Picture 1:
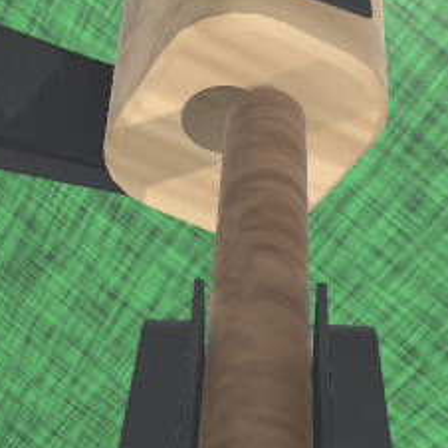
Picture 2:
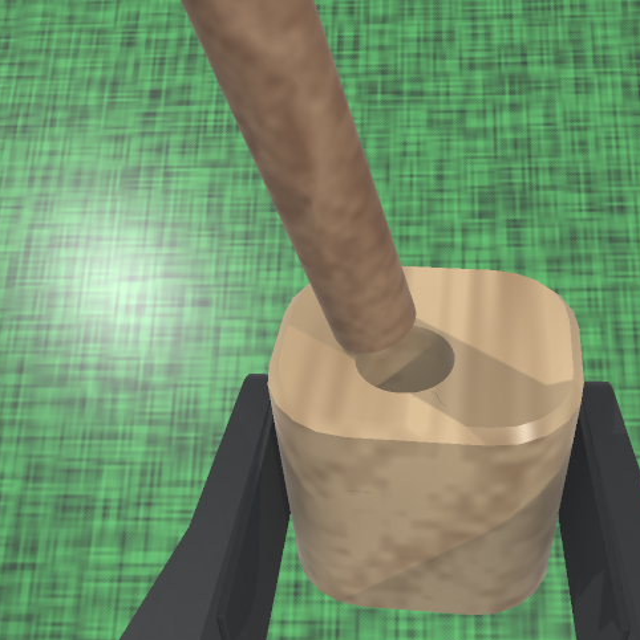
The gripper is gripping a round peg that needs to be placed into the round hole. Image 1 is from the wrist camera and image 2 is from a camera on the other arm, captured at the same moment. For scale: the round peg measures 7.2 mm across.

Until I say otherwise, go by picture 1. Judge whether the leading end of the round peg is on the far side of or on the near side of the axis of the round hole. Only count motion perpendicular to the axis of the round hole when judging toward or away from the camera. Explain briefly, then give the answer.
Picture 1: tip at (265, 125), round hole at (226, 120)
Picture 2: tip at (374, 320), round hole at (404, 357)
Let g be the gap along the axis, d the offset away from picture 1's camera, and s the offset to the right in picture 1
s ≈ 3.5 mm
In picture 1 it looks 0.2 mm out along the axis: 0.68 g + 0.73 d - 0.02 s = 0.2
In picture 2 it looks -2.5 mm across the axis (right is positive): 0.92 d - 0.39 s = -2.5
Solving: g = 1.7 mm, d = -1.2 mm
So: Near side

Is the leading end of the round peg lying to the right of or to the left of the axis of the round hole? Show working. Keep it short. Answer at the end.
Tip at (265, 125), round hole at (226, 120)
Gap along the axis ≈ 1.8 mm
Pushed straight in, it lands at (266, 111)
Its miss has a component of 39.3 px right
Scale that way ≈ 11.14 px/mm
Offset = 39.3 / 11.14 = 3.5 mm
So: Right

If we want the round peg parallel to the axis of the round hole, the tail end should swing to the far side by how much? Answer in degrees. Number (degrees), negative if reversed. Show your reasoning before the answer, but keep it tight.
If it were straight, the round peg would be seen about 43° from end-on
It's seen about 29° from end-on
Its tail end leans 43 - 29 = 14° to the near side, so its tip points to the far side
So: 14

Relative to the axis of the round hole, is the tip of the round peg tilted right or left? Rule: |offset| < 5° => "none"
none
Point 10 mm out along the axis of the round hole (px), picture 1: (221, 201)
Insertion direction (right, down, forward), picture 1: [0.04, -0.79, 0.61]
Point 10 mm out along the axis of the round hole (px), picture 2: (403, 258)
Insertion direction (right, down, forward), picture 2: [0.01, 0.70, 0.71]
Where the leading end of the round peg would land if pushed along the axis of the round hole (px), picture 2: (374, 336)

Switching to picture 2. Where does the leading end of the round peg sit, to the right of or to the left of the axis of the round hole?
Left

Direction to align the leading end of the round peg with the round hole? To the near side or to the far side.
Near side

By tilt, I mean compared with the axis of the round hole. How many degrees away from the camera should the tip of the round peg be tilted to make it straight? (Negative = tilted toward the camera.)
-6°

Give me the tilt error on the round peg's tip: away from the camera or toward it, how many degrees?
Away from the camera, 6°
